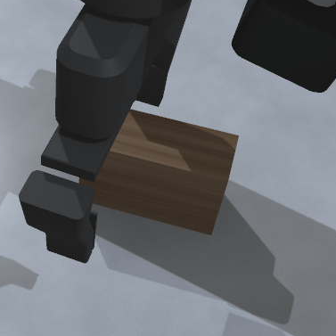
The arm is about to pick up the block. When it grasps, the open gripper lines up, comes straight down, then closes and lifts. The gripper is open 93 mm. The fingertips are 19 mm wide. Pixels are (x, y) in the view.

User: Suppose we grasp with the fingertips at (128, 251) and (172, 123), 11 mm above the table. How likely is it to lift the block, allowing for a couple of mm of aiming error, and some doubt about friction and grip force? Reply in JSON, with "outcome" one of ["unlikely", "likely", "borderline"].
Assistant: {"outcome": "likely"}
